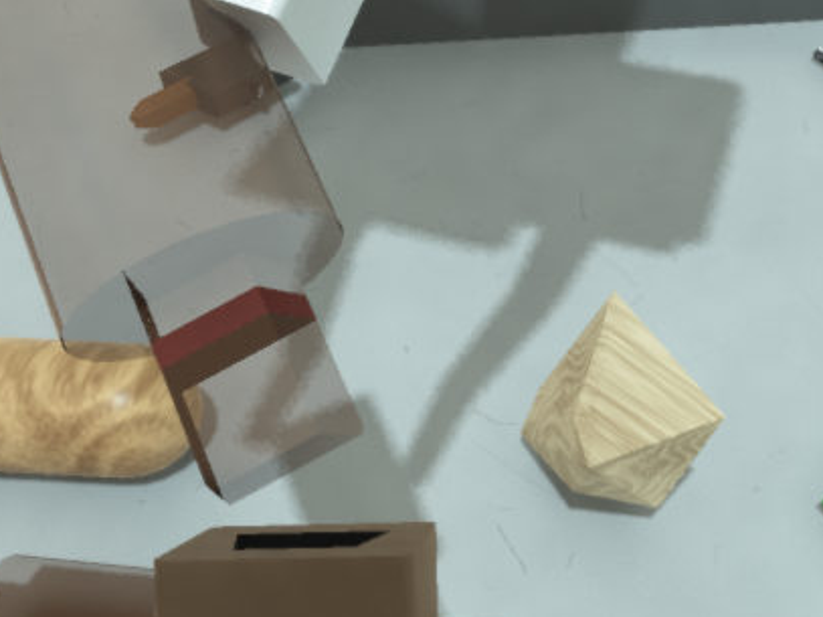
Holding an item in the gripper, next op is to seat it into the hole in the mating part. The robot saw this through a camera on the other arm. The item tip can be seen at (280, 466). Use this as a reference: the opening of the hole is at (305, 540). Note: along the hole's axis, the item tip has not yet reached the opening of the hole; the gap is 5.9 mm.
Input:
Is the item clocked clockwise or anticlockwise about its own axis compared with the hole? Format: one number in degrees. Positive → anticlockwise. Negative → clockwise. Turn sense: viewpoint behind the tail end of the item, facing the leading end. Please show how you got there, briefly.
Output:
Across its leading end, its midline runs from (214, 502) to (347, 430)
Matched to the hole, that would run from (211, 501) to (349, 431)
So it's rolled about 5° clockwise
Answer: -5
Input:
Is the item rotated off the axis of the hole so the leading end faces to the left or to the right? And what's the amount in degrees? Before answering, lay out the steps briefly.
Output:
Leading end at (280, 466)
30 mm back along its center line: (130, 101)
If it were straight, that would be at (271, 2)
The difference has a component of 157.3 px to the left
At about 15.72 px/mm, that's 157.3 / 15.72 = 10.0 mm
Its tail end leans asin(10.0 / 30) = 19° that way, so its leading end points to the right
Answer: 19° right
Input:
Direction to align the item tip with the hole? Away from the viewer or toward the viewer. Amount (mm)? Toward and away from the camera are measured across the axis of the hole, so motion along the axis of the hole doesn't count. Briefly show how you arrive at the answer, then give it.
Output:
Leading end at (280, 466), hole at (305, 540)
Gap along the axis ≈ 5.9 mm
Pushed straight in, it lands at (282, 556)
Its miss has a component of 14.9 px toward the viewer
Scale that way ≈ 3.19 px/mm
Offset = 14.9 / 3.19 = 4.7 mm
Answer: 4.7 mm away
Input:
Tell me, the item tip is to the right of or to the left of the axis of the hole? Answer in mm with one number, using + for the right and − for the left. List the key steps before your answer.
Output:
Leading end at (280, 466), hole at (305, 540)
Gap along the axis ≈ 5.9 mm
Pushed straight in, it lands at (282, 556)
Its miss has a component of 22.8 px to the left
Scale that way ≈ 15.64 px/mm
Offset = 22.8 / 15.64 = 1.5 mm
Answer: -1.5
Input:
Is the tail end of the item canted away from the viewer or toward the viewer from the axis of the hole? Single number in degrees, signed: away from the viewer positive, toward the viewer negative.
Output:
25
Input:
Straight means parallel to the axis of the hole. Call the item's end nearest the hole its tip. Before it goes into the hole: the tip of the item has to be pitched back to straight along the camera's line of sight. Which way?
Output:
Away from the lens
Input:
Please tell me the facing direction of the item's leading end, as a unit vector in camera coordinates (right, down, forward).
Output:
[0.46, 0.85, -0.27]
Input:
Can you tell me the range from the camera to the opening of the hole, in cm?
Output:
7.6 cm
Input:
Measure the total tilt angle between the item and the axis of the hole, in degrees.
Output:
31
